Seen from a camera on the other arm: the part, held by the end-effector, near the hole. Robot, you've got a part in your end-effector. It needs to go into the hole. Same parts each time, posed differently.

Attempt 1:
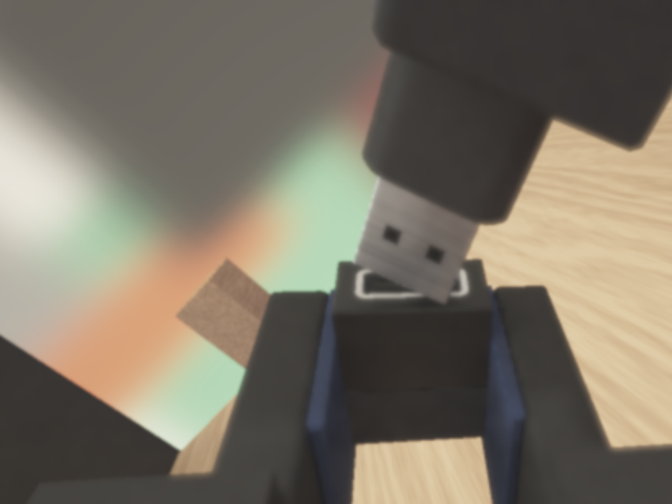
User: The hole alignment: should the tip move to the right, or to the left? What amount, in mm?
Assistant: right, 1.0 mm
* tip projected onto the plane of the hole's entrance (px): [404, 292]

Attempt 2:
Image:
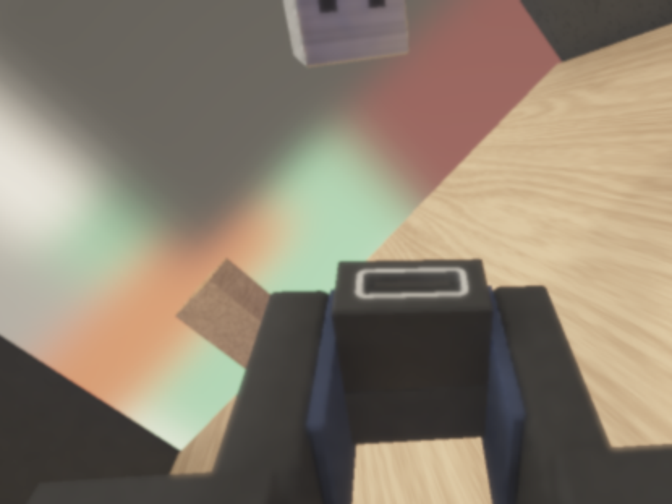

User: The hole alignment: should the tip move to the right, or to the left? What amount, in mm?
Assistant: right, 5.0 mm
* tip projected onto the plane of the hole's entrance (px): [371, 244]

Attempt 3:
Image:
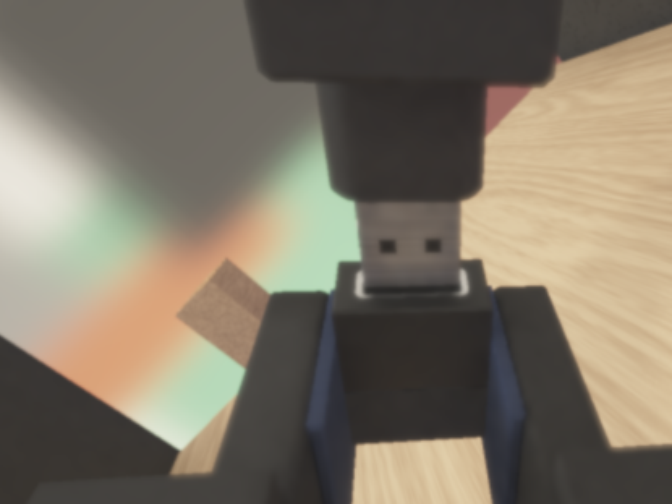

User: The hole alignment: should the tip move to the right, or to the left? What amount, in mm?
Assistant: 0.0 mm
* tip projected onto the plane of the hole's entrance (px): [412, 282]
